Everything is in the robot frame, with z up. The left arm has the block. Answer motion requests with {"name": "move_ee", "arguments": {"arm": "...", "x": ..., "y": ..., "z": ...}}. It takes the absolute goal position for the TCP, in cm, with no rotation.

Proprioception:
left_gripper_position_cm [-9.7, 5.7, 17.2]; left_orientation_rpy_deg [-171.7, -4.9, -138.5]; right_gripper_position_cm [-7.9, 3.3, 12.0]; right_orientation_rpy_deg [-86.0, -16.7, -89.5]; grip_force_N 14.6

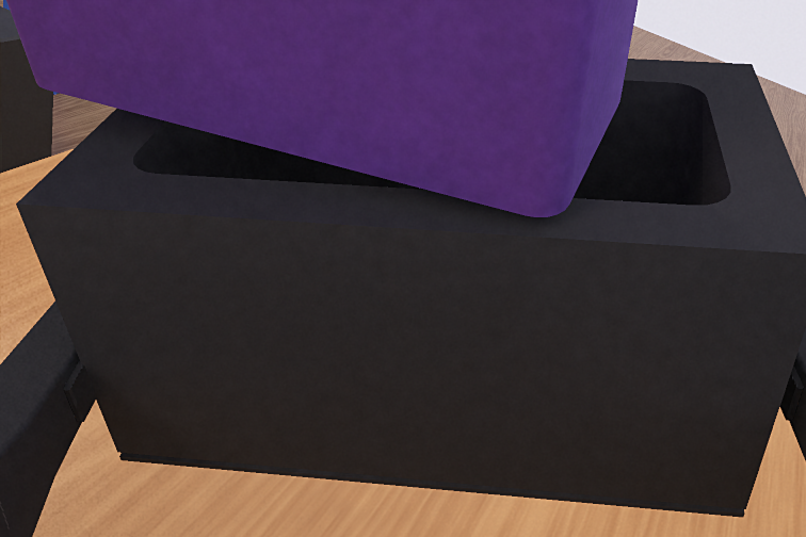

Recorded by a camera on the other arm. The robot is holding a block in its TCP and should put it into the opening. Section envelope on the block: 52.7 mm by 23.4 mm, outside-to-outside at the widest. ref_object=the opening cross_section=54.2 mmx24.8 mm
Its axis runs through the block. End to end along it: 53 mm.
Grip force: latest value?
14.6 N
